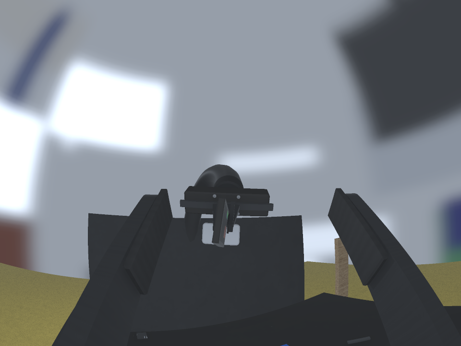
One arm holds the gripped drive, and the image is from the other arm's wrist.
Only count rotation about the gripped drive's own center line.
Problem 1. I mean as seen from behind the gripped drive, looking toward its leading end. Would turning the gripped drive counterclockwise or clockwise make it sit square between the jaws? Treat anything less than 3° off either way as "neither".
Clockwise

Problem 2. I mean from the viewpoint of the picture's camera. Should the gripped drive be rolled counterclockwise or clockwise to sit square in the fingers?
Counterclockwise

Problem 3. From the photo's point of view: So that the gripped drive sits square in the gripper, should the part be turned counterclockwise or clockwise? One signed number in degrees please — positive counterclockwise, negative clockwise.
5

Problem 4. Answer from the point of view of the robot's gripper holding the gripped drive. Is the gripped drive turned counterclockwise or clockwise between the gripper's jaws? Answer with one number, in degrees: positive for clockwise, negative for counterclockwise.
-5
